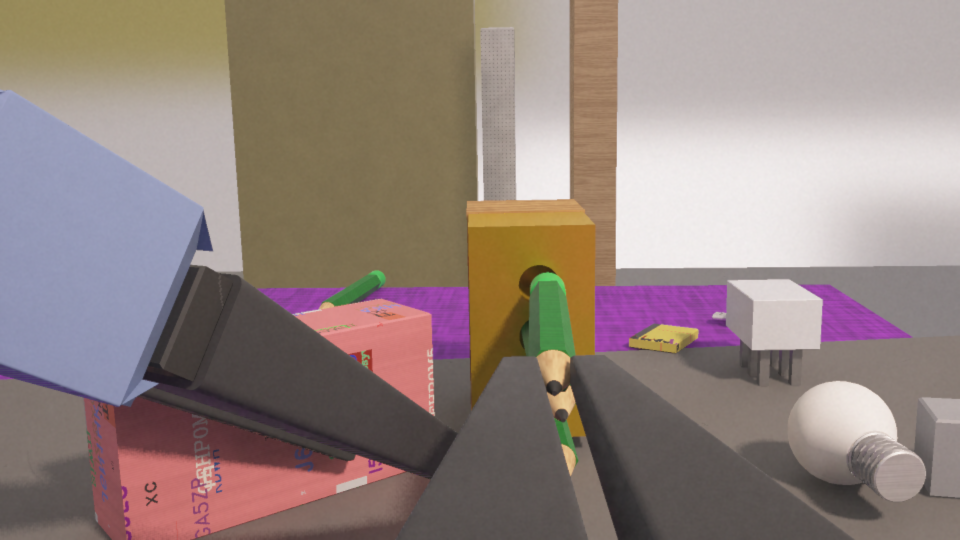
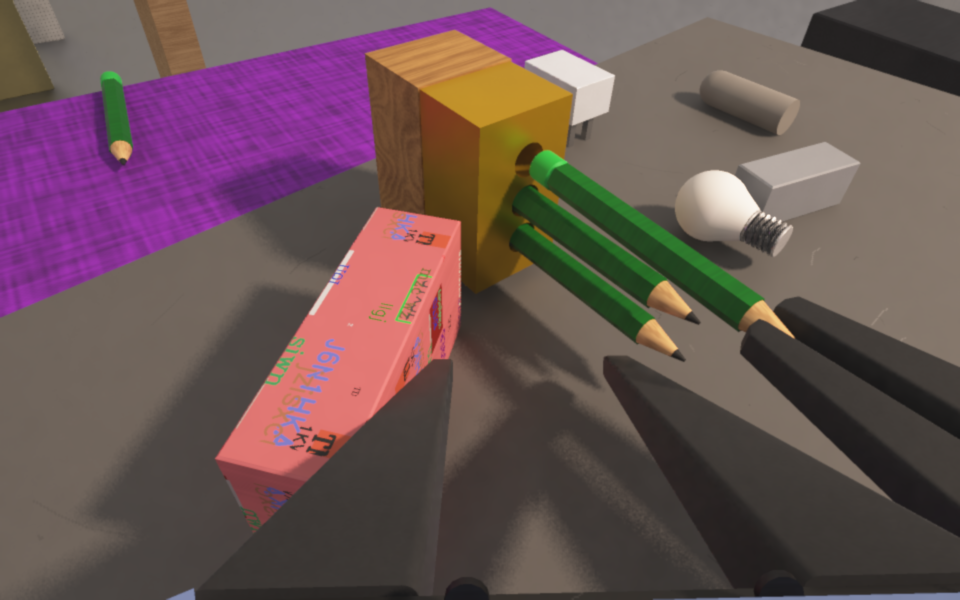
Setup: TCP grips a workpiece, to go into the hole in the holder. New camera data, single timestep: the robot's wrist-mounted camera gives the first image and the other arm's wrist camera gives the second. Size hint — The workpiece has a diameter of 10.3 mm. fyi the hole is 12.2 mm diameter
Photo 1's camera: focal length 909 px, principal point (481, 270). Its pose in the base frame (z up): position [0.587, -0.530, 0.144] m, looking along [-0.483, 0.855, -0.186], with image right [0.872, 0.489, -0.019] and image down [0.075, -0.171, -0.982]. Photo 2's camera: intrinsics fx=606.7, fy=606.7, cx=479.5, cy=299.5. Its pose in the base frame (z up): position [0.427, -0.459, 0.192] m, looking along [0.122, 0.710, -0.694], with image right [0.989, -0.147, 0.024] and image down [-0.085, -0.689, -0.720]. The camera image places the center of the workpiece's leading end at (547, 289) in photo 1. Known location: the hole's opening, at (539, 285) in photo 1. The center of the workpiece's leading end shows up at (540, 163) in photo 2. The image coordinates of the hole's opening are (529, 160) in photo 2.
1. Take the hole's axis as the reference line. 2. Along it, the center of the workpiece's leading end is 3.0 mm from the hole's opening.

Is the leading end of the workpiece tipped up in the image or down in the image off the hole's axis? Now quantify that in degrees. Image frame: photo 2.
Up, 2°
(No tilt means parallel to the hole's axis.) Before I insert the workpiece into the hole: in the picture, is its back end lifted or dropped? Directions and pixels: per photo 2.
Dropped
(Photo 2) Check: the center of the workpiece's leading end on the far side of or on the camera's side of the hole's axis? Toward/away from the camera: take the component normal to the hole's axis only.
Far side
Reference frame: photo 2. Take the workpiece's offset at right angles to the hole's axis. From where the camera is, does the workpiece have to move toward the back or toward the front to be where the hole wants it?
front
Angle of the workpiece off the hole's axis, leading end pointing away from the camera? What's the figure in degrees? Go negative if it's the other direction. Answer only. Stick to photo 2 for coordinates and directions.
3
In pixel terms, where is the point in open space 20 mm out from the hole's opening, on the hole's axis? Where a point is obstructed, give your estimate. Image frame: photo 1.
(544, 299)
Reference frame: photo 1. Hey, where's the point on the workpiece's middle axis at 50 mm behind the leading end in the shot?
(550, 331)
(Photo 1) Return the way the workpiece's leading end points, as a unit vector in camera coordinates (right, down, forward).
[0.06, -0.18, 0.98]
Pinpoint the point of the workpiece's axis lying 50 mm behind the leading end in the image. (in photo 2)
(653, 245)
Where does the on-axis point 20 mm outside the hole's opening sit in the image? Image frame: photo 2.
(572, 188)
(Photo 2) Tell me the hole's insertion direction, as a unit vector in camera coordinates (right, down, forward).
[-0.62, -0.56, 0.55]
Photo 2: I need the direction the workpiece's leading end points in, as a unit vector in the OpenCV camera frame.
[-0.56, -0.58, 0.59]
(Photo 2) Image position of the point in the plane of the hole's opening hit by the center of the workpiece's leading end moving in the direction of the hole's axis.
(534, 159)
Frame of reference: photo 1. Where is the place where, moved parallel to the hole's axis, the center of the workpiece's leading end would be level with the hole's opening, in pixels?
(546, 287)
